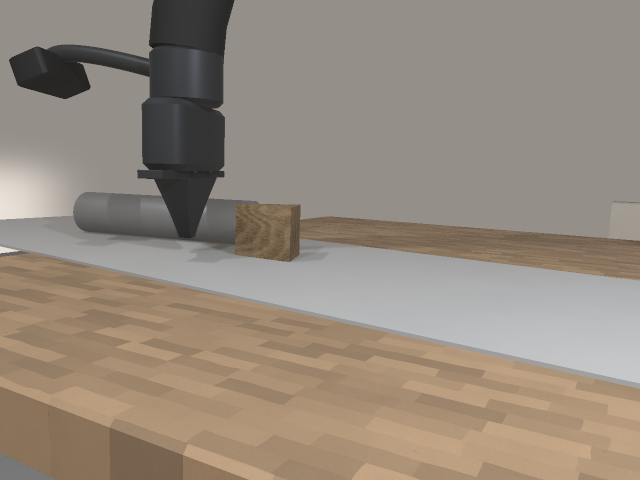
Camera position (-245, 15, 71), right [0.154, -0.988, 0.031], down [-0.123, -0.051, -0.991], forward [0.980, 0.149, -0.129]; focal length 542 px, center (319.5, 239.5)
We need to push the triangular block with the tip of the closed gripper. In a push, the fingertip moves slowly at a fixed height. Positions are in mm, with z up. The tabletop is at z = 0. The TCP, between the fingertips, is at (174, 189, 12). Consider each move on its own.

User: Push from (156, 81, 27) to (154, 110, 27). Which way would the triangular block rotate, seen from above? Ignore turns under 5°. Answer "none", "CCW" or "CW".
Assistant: CW

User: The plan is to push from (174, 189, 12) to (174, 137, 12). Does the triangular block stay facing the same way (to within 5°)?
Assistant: Yes.

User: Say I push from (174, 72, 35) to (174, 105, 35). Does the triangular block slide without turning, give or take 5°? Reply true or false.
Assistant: true

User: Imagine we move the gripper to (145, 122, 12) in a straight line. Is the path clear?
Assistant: No

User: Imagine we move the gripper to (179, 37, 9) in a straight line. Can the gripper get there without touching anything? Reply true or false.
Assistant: false

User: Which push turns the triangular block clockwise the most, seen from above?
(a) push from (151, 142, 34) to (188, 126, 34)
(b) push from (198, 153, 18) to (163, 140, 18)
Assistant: (a)
